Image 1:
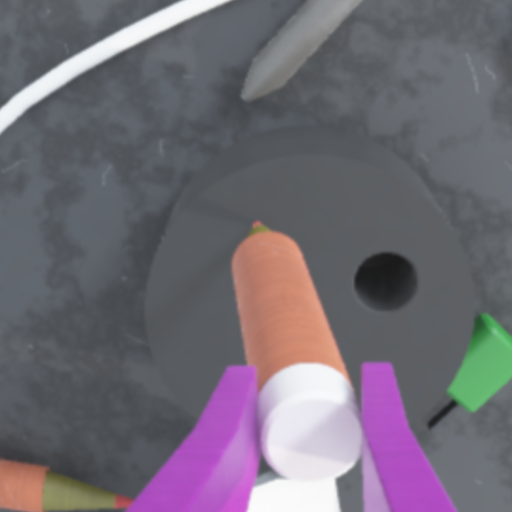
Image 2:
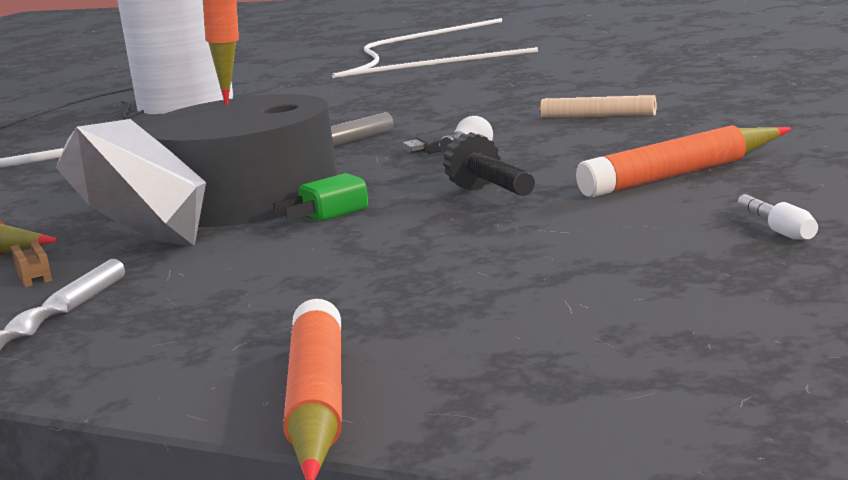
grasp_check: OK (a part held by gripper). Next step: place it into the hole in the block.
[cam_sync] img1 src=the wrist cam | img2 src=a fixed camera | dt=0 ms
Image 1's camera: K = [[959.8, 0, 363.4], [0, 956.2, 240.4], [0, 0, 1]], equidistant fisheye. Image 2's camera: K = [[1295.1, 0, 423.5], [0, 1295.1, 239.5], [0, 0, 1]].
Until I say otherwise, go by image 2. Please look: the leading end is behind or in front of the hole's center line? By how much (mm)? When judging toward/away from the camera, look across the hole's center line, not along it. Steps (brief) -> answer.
Image 2: leading end at [226, 104], hole at [280, 108]
Image 1: leading end at [256, 224], hole at [385, 282]
Let g be the gap along the axis, d the offset away from image 2's camera, and s the offset to the right in image 2
s ≈ -28.4 mm
In image 2 it looks 6.3 mm out along the axis: 0.98 g + 0.2 d = 6.3
In image 1 it looks -26.9 mm out along the axis: 0.36 g - 0.93 d - 0.07 s = -26.9
Solving: g = 0.1 mm, d = 31.1 mm
=> behind, 31.1 mm
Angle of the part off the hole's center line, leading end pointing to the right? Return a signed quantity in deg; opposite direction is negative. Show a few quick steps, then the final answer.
Leading end at [226, 104]
50 mm back along its center line: [220, 14]
If it were straight, that would be at [212, 14]
The difference has a component of 8.3 px to the right
At about 1.86 px/mm, that's 8.3 / 1.86 = 4.5 mm
Its back end leans asin(4.5 / 50) = 5° that way, so its leading end points to the left
=> -5
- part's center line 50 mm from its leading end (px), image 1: [272, 284]
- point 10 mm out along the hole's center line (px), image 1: [389, 294]
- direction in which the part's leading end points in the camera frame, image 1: [-0.18, -0.30, 0.94]
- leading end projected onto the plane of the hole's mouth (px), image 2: [226, 104]
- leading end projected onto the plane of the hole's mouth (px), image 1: [256, 224]
